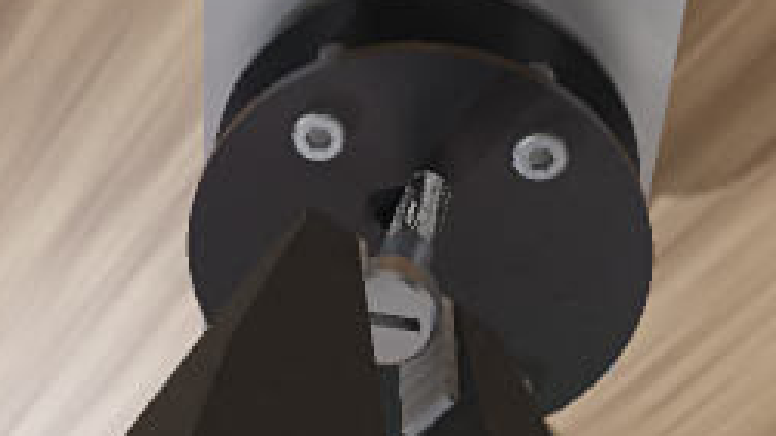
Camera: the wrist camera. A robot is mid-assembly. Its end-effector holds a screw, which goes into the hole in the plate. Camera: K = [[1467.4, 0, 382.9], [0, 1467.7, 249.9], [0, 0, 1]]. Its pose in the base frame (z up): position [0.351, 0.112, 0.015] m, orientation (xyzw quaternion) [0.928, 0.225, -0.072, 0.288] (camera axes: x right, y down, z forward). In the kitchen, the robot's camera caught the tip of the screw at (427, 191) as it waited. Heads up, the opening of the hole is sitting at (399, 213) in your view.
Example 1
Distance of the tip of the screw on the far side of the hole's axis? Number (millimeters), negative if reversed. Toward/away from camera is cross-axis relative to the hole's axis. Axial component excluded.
-4.8
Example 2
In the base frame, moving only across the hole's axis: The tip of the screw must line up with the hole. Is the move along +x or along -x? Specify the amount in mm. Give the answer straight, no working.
1.6 mm -x
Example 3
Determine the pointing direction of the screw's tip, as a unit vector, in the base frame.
[-0.06, -0.14, -0.99]
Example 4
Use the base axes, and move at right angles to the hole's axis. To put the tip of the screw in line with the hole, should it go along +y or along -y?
-y
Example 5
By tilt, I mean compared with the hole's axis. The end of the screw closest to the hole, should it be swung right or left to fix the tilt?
It should be swung left.
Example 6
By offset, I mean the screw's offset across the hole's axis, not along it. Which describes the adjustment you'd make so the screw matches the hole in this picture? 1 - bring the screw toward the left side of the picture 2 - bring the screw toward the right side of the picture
1
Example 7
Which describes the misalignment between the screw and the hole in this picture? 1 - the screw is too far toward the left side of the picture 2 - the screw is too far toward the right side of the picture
2
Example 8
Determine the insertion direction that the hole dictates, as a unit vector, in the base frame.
[-0.19, -0.07, -0.98]
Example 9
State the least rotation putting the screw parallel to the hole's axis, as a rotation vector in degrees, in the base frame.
[4, 8, -1]
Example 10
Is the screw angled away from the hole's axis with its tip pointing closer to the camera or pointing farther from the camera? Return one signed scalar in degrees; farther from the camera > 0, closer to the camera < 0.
7
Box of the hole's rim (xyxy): [371, 189, 427, 237]
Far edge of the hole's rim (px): (397, 237)
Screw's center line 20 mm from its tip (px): (405, 257)
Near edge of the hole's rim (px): (401, 190)
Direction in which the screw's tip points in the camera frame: [0.16, -0.42, 0.89]
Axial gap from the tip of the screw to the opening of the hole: 1.7 mm
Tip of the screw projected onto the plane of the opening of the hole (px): (428, 185)
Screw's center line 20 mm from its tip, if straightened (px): (421, 276)
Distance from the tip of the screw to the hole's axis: 5.9 mm
